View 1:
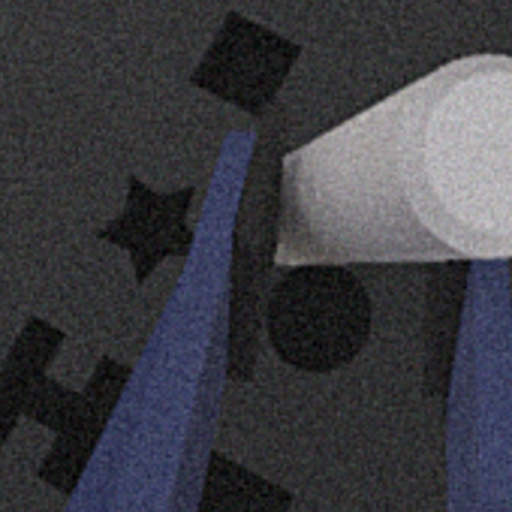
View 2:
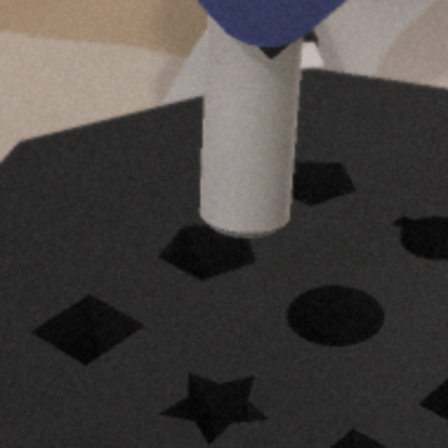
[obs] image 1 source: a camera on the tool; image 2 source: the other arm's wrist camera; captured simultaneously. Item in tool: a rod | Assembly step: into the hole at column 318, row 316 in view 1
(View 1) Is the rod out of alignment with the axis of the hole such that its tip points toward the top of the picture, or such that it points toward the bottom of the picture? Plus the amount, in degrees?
Up, 2 deg

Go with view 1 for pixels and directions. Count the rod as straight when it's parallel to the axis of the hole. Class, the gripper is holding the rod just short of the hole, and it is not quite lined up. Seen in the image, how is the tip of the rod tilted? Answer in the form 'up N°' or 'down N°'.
up 2°

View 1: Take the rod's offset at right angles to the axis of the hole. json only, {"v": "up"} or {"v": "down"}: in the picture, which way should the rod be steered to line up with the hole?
{"v": "down"}

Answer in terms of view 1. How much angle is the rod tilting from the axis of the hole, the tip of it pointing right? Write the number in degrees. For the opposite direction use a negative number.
-12
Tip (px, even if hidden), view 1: (289, 212)
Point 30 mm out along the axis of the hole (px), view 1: (312, 318)
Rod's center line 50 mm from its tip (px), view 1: (381, 186)
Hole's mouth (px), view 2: (335, 315)
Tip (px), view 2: (244, 223)
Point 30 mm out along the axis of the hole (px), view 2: (339, 143)
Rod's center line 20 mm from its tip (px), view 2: (252, 87)
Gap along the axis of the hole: 0.0173 m
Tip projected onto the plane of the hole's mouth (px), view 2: (247, 318)
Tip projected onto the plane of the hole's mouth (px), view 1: (294, 222)

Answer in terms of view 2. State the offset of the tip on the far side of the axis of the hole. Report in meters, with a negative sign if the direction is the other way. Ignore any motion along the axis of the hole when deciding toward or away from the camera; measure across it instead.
-0.0006

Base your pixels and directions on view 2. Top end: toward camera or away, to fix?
toward

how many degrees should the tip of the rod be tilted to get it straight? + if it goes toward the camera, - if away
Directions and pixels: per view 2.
-11°
